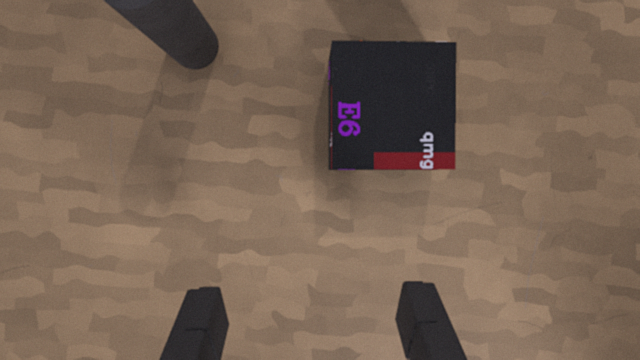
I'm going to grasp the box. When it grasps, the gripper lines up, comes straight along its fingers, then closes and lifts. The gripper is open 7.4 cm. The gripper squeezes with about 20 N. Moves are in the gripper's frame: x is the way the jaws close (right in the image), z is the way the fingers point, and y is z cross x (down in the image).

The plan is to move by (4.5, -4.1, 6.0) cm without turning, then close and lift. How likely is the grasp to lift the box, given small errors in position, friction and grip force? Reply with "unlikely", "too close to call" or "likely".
likely

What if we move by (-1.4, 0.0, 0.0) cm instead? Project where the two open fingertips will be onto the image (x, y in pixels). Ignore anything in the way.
(190, 306) and (365, 301)

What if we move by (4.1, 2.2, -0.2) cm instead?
(321, 336) and (479, 331)

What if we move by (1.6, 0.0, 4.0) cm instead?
(273, 240) and (409, 236)
